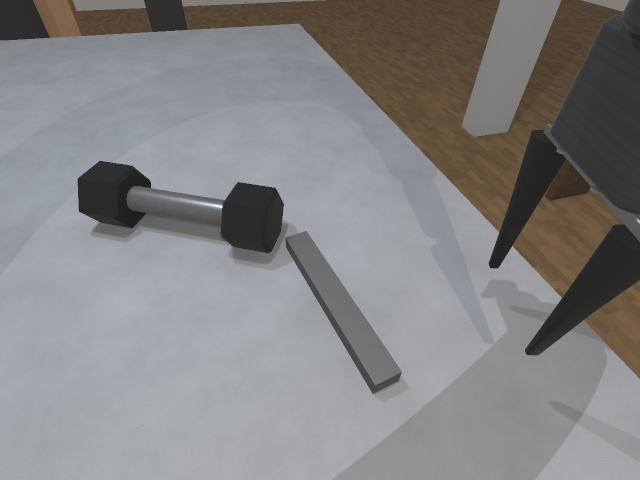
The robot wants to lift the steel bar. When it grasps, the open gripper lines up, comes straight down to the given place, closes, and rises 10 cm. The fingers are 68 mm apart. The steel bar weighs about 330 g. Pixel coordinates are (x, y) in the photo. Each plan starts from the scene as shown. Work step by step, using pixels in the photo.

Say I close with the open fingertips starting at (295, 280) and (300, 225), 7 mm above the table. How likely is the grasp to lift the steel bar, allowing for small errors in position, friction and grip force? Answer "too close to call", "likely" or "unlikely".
Way in: clear.
The fingers overlap it by 6 mm from their tips.
They meet a corner or a slope.
That's too steep for friction to hold.
Answer: unlikely

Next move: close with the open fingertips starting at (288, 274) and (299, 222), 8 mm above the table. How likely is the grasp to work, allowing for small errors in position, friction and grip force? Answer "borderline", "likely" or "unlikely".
Way in: clear.
The fingers overlap it by 6 mm from their tips.
They meet a corner or a slope.
That's too steep for friction to hold.
Answer: unlikely

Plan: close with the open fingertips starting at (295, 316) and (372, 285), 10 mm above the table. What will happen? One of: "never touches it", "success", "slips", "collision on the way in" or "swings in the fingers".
Way in: clear.
The fingers overlap it by 3 mm from their tips.
Width at the pads: 20 mm
Once gripped, the pads press on it head-on.
Weight: about 330 g
Center of mass: (334, 299), 4 mm horizontally from the middle of where it's gripped
The pads can hold that.
Answer: success
